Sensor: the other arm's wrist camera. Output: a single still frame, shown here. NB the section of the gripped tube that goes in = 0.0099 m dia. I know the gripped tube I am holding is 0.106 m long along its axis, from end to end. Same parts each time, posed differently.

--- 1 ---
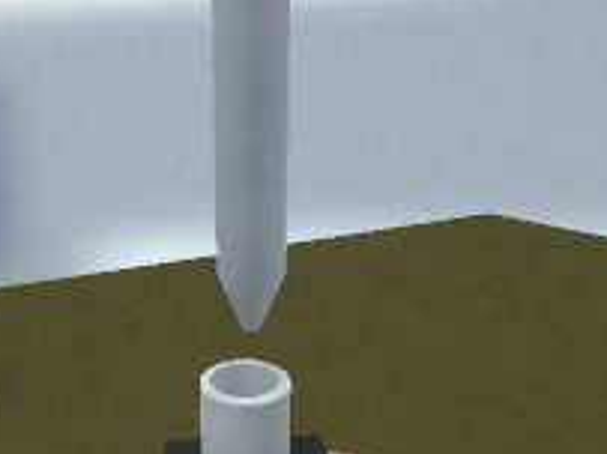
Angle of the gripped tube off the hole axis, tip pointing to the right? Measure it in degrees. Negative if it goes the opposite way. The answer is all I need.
0
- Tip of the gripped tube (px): (251, 327)
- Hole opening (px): (244, 379)

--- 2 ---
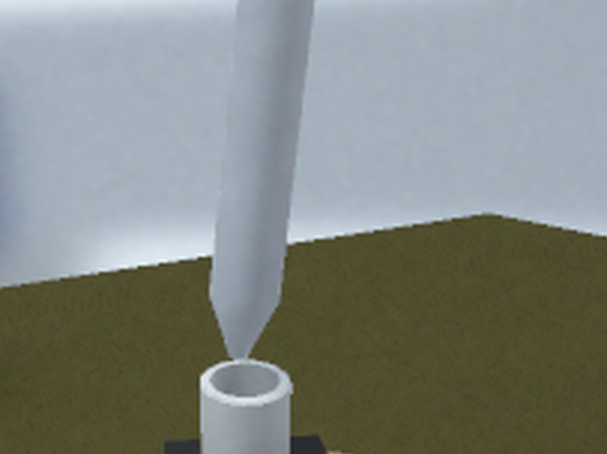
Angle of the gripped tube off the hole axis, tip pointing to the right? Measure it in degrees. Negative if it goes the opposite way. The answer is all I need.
-6
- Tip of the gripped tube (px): (237, 356)
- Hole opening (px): (244, 379)

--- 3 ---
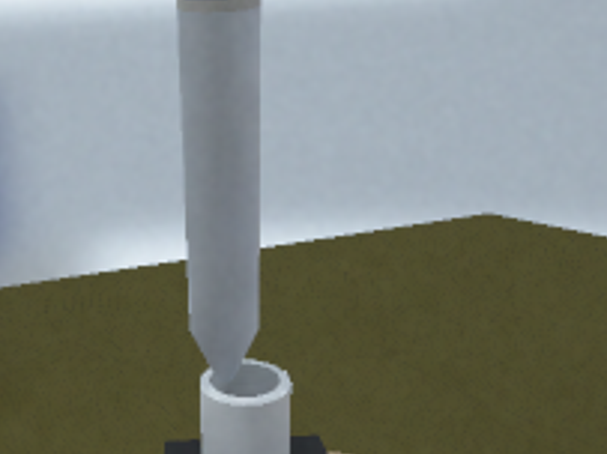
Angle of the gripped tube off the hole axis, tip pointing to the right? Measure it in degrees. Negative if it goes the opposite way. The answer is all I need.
0
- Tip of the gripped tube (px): (225, 377)
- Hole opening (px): (244, 379)

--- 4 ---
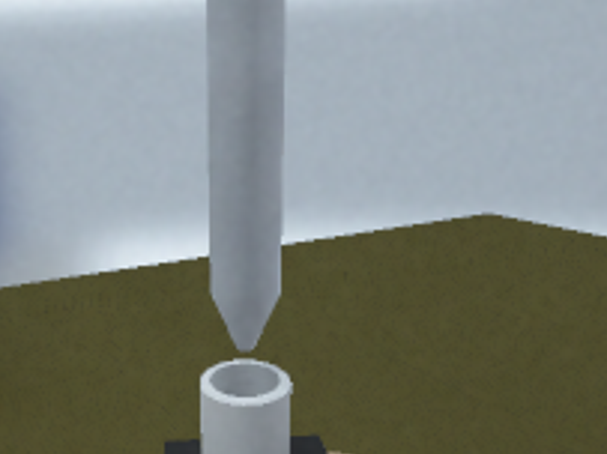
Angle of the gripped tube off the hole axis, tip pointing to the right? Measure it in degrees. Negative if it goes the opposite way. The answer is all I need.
0
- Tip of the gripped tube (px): (245, 347)
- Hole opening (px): (244, 379)

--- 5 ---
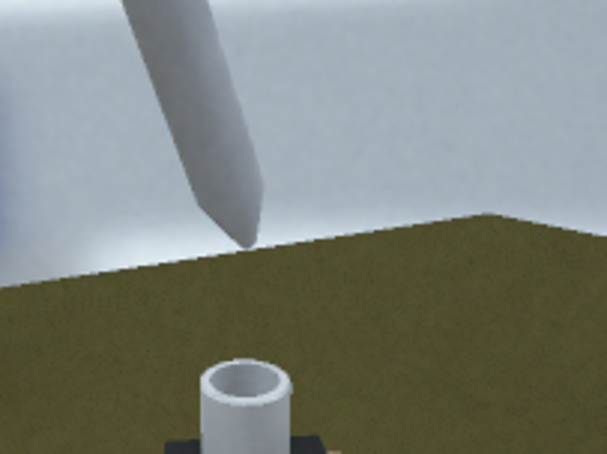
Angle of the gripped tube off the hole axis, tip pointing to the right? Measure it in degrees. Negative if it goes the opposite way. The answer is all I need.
+16
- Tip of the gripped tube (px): (248, 243)
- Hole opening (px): (244, 379)

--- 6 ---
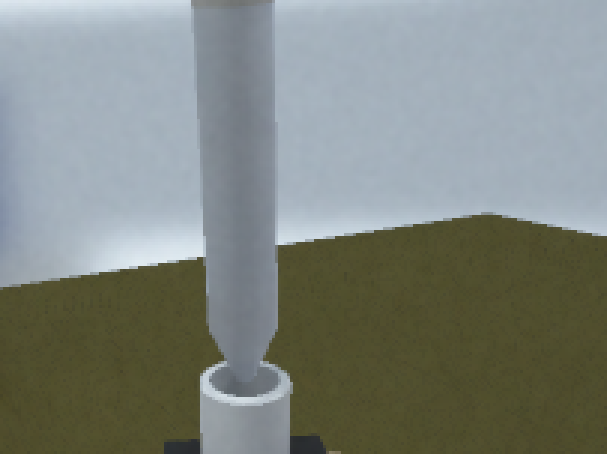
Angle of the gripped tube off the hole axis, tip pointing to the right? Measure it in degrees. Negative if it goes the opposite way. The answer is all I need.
+1
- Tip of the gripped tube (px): (244, 378)
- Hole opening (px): (244, 379)

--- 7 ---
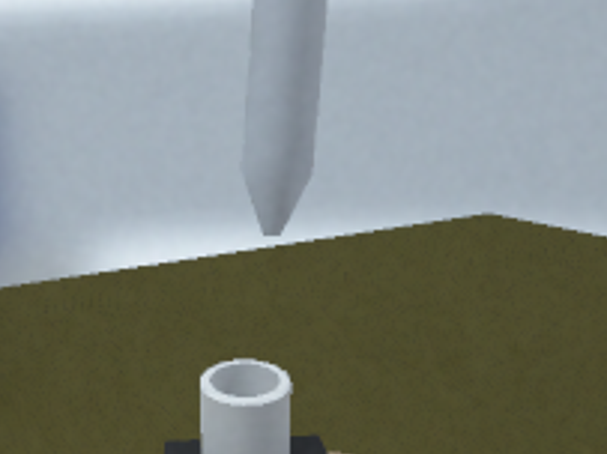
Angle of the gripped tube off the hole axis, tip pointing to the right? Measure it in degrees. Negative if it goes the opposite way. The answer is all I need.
-4
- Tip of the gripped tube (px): (271, 235)
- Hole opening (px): (244, 379)

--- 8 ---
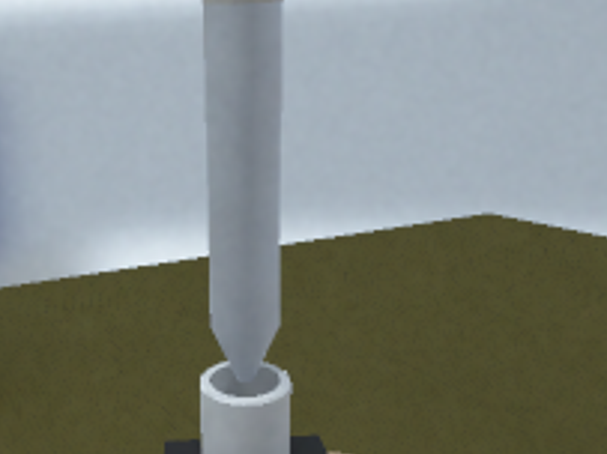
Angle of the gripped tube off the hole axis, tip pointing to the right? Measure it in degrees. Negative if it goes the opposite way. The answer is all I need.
0
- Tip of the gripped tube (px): (244, 378)
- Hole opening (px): (244, 379)
